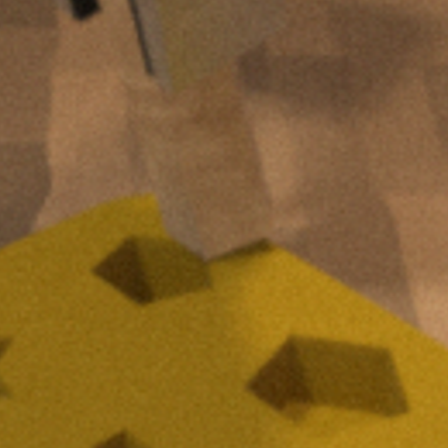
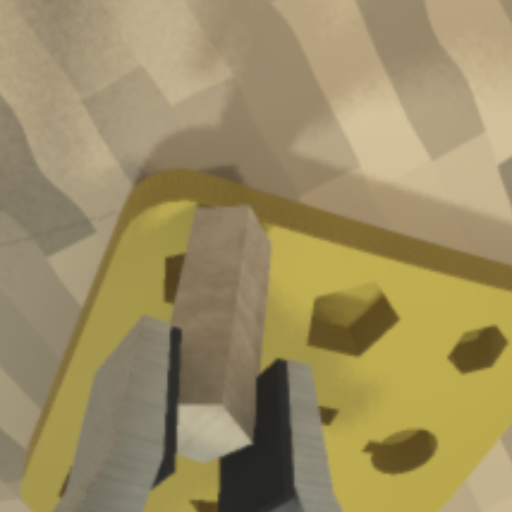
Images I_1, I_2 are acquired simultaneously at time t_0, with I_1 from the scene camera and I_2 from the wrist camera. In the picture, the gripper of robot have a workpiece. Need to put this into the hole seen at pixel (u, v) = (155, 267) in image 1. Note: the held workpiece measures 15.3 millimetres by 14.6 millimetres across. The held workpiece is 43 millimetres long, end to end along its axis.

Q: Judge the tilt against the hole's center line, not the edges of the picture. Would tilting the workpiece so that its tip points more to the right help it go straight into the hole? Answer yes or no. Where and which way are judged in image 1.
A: no

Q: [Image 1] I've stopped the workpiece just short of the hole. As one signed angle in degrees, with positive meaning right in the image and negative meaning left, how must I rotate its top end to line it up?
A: 12.8°

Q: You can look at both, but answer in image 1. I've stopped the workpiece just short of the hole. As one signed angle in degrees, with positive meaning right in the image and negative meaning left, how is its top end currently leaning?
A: -12.8°

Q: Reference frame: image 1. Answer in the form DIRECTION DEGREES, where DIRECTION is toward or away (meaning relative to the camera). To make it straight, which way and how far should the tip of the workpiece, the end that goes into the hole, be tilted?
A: toward 2.8

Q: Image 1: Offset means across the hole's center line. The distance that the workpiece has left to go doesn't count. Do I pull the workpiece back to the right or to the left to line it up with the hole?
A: left

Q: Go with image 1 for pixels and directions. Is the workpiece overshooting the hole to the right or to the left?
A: right

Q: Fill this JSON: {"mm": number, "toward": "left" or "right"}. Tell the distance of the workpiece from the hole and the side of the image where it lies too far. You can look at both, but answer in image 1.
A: {"mm": 9, "toward": "right"}

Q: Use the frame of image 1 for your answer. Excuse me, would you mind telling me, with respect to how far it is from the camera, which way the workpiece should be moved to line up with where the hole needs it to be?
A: Nearer the camera

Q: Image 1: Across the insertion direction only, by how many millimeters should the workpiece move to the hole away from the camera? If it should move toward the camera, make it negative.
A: -8 mm

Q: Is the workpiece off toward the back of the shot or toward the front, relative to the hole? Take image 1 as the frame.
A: Toward the back

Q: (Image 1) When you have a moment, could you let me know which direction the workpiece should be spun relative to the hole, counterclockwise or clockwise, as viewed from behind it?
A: Counterclockwise
